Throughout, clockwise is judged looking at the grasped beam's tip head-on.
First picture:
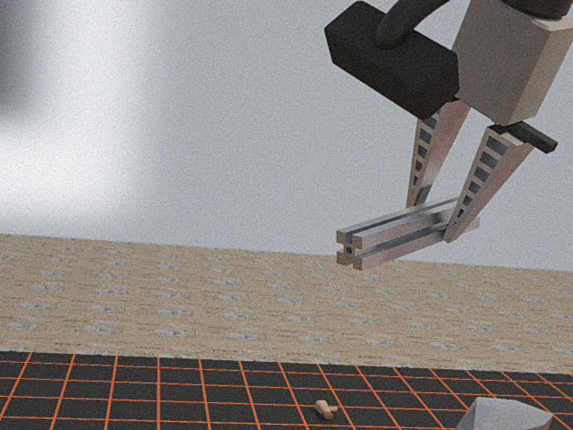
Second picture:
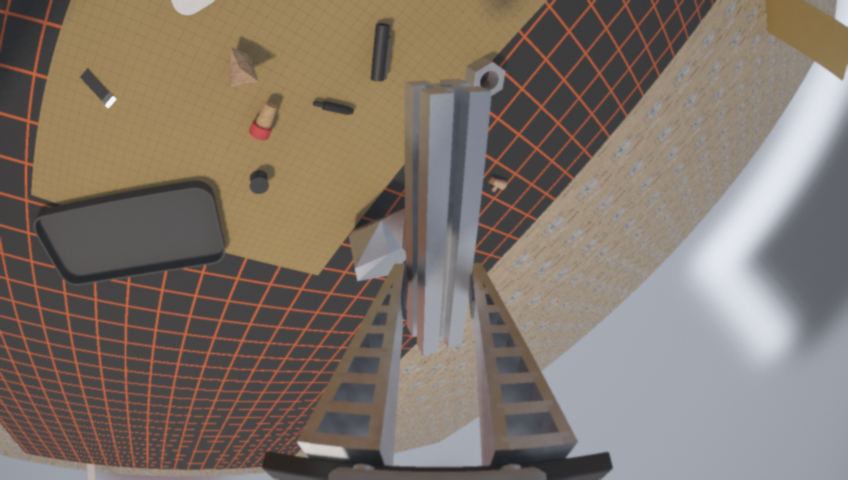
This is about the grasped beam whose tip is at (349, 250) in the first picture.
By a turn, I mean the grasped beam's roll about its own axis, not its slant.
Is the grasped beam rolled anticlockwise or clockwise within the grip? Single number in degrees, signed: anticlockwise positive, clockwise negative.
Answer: 25
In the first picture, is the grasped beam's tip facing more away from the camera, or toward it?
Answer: Toward
